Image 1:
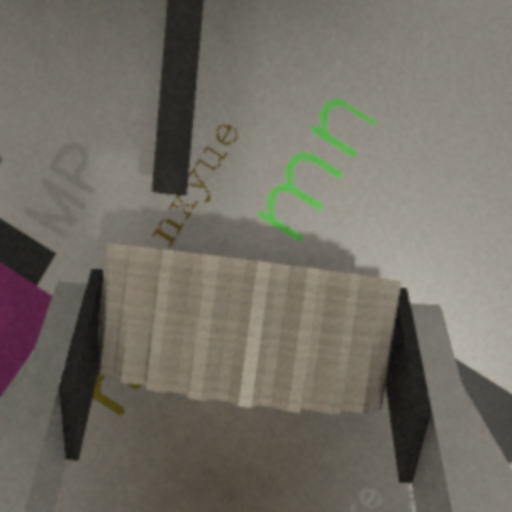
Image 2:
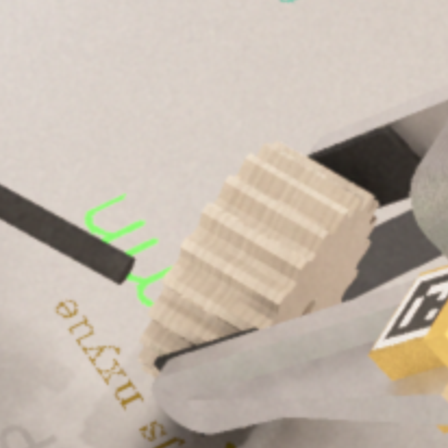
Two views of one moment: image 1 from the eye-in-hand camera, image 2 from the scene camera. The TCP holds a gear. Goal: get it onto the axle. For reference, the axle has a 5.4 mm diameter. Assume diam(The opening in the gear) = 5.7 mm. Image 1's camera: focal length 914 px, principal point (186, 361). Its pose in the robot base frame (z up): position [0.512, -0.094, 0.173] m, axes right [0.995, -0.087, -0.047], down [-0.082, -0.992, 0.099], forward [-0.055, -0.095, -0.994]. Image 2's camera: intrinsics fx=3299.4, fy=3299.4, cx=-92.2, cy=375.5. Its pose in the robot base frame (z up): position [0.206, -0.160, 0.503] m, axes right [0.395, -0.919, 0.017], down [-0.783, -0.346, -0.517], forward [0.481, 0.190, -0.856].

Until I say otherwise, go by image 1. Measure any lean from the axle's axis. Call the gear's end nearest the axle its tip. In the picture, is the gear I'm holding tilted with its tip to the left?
No
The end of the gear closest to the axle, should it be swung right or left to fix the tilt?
It should be swung left.
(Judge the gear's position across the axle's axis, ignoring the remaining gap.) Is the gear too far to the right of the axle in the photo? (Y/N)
Y
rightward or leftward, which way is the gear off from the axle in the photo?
rightward
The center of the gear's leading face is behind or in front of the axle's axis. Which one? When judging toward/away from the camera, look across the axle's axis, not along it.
behind
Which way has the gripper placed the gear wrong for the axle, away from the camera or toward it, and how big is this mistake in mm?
Away from the camera, 4.7 mm.
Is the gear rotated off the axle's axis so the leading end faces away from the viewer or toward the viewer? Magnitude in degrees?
0°
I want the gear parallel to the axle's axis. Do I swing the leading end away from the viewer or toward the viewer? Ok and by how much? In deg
0°
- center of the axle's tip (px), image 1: (169, 193)
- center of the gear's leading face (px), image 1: (253, 262)
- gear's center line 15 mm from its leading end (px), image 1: (240, 357)
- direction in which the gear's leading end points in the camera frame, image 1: [0.13, -0.99, -0.10]
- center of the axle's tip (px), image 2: (127, 271)
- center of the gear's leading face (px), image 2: (211, 256)
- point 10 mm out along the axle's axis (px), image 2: (177, 299)
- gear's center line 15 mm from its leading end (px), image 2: (285, 300)
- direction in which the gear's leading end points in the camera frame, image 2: [-0.81, -0.50, 0.29]
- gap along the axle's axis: 9.1 mm
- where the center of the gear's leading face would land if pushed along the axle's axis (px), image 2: (166, 232)
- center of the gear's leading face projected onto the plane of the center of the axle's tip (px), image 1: (259, 203)
